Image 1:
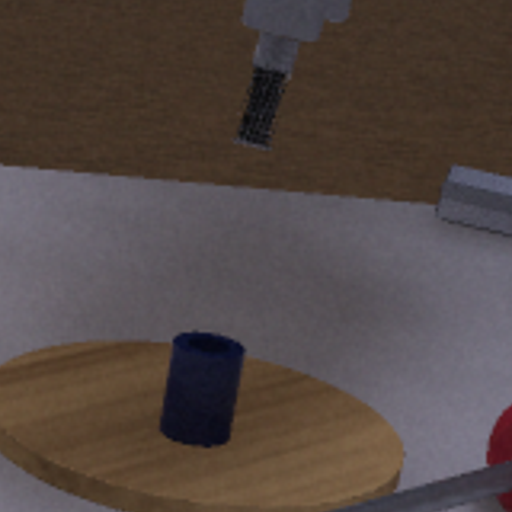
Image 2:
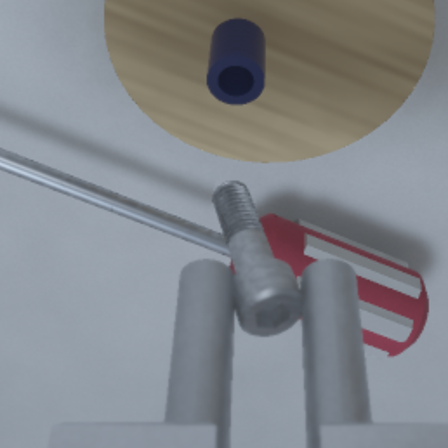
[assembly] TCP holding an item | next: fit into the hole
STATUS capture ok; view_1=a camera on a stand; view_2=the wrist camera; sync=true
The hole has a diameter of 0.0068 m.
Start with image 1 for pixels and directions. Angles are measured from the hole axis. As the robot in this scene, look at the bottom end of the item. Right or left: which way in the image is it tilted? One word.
left
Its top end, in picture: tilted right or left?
right
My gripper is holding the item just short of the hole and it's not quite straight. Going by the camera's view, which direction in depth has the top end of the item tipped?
Away from the camera
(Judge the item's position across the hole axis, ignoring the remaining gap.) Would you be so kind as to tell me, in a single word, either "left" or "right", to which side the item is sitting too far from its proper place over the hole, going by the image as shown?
right
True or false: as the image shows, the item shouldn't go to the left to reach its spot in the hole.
False
